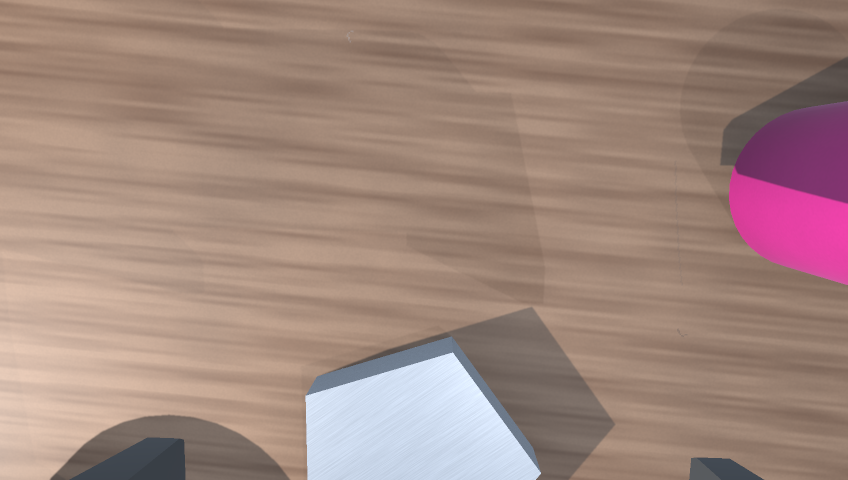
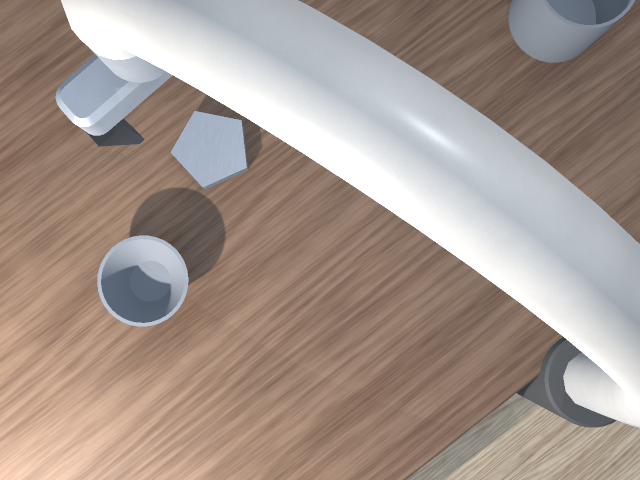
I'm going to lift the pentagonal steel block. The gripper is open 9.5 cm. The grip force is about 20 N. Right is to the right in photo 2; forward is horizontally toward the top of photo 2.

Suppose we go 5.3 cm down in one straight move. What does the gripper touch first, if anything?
Nothing
